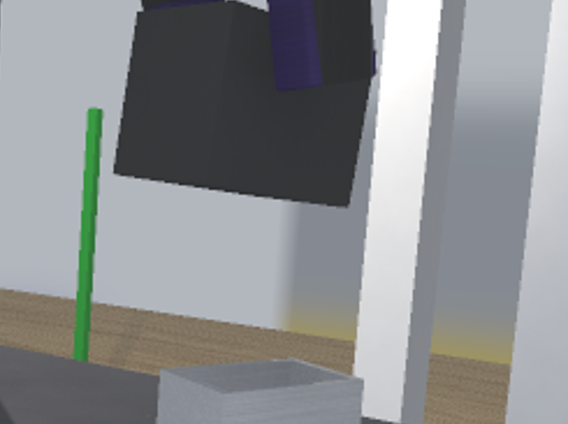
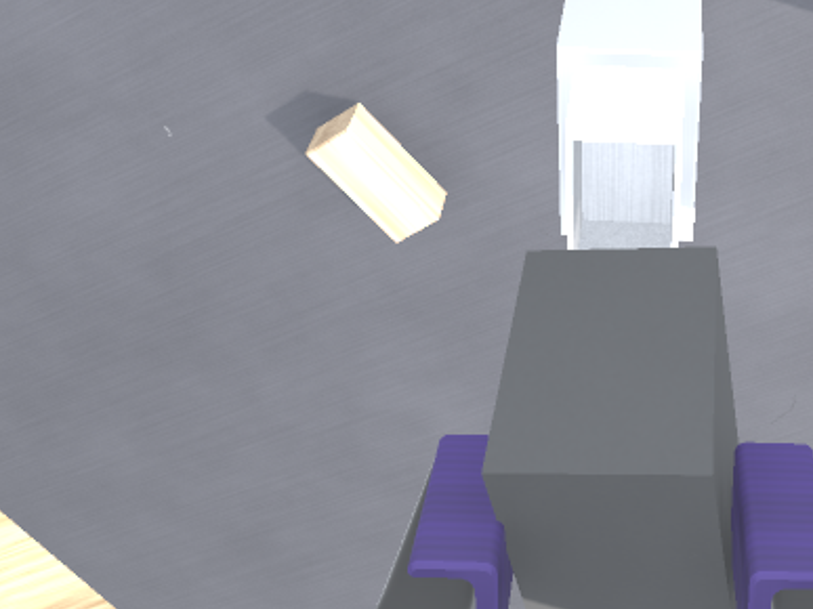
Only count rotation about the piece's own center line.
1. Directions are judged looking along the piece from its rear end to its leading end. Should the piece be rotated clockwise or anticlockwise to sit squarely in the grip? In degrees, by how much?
clockwise, 8 degrees
